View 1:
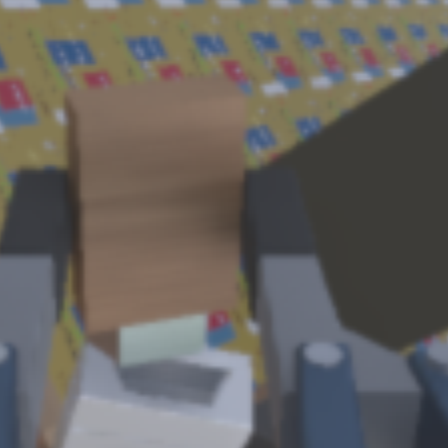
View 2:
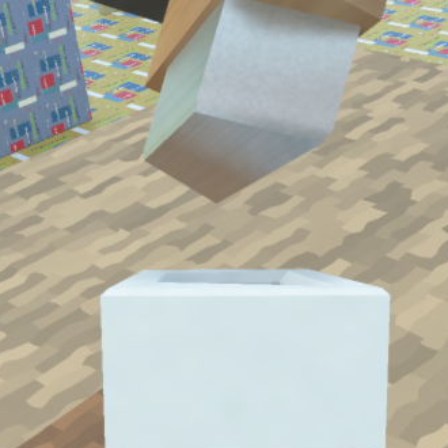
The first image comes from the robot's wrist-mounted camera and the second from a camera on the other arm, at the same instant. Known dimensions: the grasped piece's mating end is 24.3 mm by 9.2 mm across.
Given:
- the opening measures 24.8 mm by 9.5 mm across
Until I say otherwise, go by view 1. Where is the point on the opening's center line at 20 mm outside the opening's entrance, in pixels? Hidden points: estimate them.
(195, 309)
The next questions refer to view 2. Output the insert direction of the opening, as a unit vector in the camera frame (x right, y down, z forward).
[0.00, 0.98, 0.18]
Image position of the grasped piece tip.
(215, 158)
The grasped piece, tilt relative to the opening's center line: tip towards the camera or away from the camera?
towards
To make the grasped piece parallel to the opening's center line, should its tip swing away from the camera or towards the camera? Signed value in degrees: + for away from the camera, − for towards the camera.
15
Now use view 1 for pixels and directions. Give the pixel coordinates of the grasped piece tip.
(154, 346)
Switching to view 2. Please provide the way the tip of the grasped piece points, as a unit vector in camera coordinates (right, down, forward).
[-0.26, 0.96, -0.08]
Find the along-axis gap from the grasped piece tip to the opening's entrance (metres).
0.0095 m
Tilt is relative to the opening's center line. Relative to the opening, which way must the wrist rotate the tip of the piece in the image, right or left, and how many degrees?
Right, 16 degrees
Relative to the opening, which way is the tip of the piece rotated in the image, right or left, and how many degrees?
Left, 16 degrees
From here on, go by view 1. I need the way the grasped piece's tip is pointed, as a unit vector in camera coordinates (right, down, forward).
[0.00, 0.88, 0.48]
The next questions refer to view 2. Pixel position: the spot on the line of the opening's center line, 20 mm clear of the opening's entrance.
(234, 8)
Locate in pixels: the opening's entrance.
(234, 276)
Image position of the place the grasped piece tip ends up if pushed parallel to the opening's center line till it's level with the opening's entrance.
(215, 274)
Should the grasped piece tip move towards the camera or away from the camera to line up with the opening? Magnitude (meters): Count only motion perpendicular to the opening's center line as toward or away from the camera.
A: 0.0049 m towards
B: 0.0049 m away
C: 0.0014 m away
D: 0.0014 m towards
A
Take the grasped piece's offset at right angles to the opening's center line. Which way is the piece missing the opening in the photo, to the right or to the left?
It's missing it to the left.
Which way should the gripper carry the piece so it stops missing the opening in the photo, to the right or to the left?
It should carry it to the right.
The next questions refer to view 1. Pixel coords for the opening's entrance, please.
(168, 375)
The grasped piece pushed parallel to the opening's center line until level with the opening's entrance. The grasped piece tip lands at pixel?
(143, 376)
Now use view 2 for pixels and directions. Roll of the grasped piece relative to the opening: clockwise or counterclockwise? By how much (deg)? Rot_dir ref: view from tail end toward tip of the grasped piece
counterclockwise, 17 degrees
